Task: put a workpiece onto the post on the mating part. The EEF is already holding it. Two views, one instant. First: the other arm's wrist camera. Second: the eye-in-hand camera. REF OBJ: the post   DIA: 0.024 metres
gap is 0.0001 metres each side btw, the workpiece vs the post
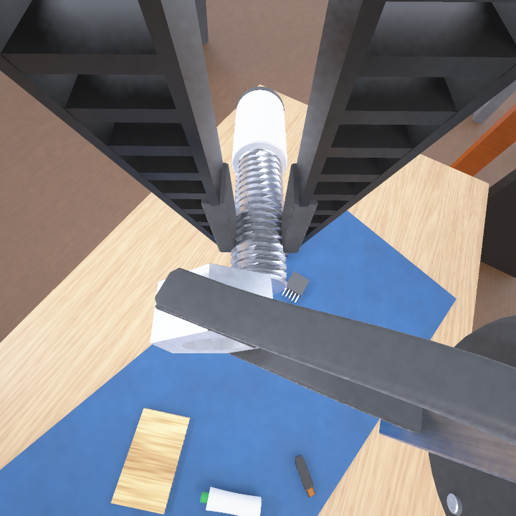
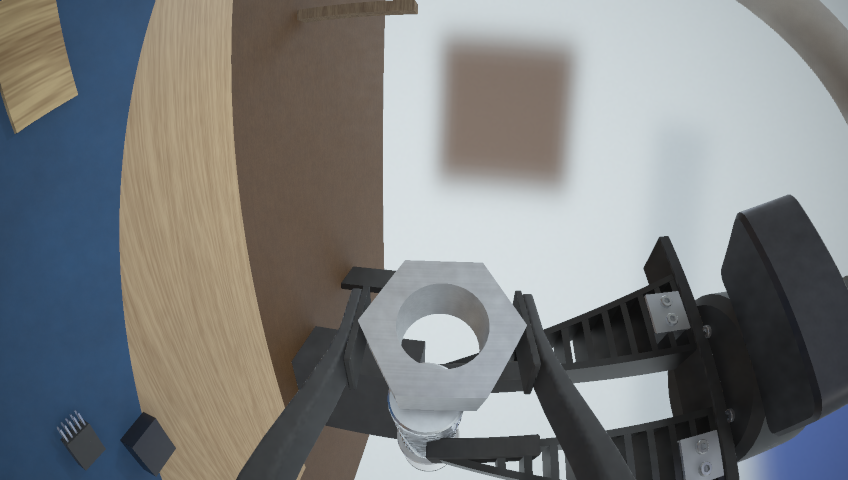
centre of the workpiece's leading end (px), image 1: (219, 289)
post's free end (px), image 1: (258, 287)
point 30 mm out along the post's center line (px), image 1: (257, 369)
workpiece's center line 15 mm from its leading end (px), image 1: (219, 328)
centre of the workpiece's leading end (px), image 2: (440, 349)
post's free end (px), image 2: (426, 397)
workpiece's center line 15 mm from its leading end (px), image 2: (442, 331)
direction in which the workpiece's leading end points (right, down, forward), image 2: [0.00, 0.58, 0.81]
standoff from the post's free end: 0.0023 m
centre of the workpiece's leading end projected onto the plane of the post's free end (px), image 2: (439, 352)
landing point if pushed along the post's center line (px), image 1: (219, 283)

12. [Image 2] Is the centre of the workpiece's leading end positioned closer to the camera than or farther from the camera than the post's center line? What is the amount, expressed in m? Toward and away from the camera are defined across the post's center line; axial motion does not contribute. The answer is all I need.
0.0148 m farther

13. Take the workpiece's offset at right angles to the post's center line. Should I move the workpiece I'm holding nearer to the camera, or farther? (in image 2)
I should move it nearer.

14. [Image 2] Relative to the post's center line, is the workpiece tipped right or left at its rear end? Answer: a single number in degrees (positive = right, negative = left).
+1

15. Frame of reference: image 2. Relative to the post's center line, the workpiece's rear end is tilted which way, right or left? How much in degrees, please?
1 degree right

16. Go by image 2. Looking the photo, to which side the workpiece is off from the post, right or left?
Right

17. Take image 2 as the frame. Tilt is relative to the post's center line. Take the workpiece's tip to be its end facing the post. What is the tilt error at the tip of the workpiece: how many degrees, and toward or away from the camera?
5° away from the camera

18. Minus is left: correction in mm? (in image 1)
15.2 mm

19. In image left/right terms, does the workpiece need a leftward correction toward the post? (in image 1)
No

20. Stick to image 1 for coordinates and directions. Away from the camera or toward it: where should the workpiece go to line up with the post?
Away from it

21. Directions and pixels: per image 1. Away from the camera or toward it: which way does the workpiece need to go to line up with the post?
away
